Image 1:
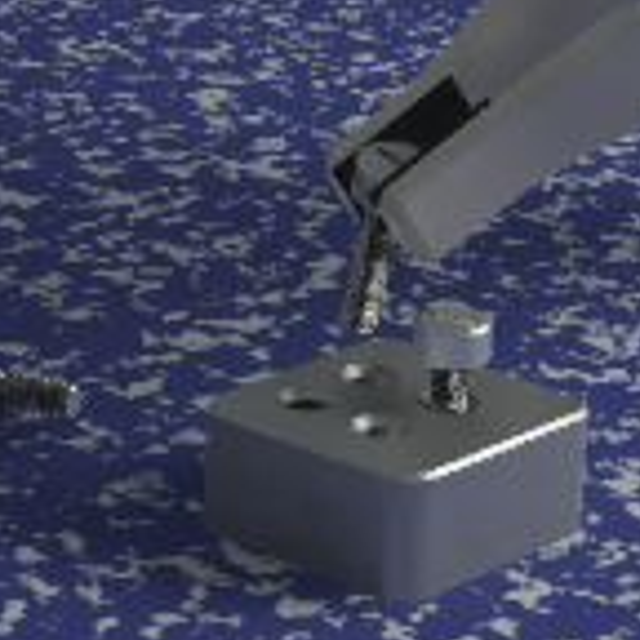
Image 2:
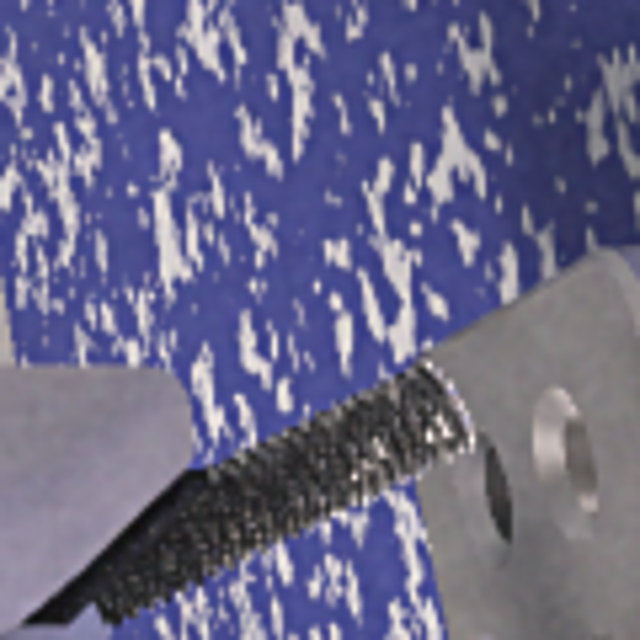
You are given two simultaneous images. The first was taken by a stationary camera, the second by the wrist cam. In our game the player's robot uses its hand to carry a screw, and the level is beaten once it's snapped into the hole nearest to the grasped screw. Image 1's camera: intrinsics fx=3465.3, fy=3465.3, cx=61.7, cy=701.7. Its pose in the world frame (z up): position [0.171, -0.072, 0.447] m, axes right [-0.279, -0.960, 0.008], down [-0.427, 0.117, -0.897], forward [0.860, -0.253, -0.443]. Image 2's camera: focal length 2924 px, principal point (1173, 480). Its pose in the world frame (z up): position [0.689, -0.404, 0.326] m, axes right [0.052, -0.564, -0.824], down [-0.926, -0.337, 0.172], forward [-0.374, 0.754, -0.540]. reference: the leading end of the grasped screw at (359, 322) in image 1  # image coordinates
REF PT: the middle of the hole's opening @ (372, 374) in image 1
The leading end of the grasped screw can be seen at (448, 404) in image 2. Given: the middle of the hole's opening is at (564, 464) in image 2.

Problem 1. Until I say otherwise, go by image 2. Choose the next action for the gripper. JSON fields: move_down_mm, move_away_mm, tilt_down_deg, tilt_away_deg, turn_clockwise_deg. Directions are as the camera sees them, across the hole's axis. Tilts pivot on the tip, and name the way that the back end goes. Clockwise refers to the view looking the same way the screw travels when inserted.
{"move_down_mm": 4.6, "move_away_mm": 1.3, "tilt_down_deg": -17, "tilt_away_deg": -4, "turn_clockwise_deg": 0}
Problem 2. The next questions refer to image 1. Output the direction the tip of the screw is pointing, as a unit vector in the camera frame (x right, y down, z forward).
[-0.13, 0.74, 0.66]
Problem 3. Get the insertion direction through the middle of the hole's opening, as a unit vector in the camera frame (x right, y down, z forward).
[-0.01, 0.90, 0.44]
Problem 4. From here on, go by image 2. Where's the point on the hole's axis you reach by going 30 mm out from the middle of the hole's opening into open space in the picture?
(38, 559)
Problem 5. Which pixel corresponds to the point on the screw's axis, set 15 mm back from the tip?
(206, 524)
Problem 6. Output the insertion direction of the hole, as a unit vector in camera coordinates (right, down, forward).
[0.82, -0.17, 0.54]
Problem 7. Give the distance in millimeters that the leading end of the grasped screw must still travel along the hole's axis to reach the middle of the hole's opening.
6.7 mm
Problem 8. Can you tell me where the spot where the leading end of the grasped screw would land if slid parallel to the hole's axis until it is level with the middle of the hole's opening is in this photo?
(558, 386)
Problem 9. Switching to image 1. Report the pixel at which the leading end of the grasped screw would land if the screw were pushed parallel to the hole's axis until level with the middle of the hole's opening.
(357, 364)
